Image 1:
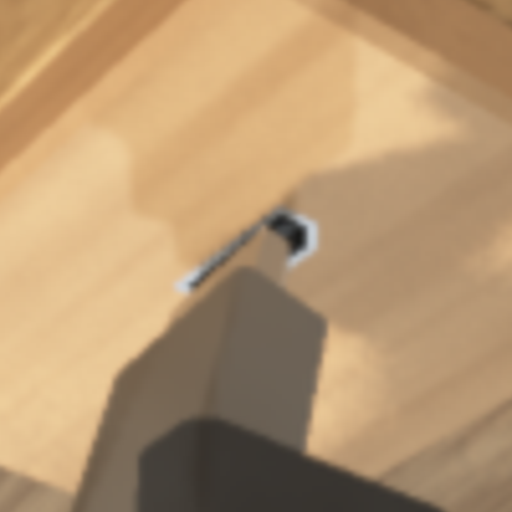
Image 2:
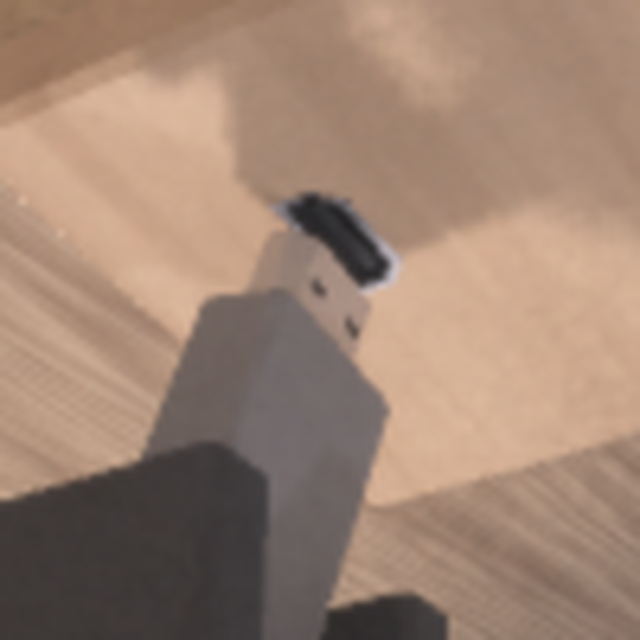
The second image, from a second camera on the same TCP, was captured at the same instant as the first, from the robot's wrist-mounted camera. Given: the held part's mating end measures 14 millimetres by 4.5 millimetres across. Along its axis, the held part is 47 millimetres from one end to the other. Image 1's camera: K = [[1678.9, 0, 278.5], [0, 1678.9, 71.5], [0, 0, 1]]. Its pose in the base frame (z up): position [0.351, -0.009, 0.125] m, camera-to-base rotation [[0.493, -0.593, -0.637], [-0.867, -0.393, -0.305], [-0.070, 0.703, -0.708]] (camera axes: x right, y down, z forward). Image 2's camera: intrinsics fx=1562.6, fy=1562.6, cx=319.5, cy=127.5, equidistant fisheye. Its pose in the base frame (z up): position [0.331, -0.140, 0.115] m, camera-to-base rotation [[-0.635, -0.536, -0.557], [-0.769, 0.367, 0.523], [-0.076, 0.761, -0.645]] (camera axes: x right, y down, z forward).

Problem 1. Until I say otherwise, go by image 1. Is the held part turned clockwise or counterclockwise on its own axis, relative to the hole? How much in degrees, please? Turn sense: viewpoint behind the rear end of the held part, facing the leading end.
1° counterclockwise
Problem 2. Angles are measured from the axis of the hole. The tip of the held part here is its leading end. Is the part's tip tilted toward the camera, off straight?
No.
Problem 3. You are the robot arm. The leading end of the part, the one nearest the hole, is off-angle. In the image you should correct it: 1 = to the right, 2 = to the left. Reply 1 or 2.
2
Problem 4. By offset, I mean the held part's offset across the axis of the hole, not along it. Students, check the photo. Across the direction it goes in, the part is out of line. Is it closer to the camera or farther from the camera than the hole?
Closer
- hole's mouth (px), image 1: [253, 260]
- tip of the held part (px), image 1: [237, 280]
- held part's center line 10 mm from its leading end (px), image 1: [217, 357]
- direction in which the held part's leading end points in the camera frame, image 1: [0.15, -0.55, 0.82]
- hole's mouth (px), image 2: [344, 242]
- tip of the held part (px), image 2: [327, 273]
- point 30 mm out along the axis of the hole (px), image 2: [344, 524]
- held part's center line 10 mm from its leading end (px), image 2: [297, 361]
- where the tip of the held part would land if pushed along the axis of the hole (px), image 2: [327, 247]
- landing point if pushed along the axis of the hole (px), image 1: [238, 252]
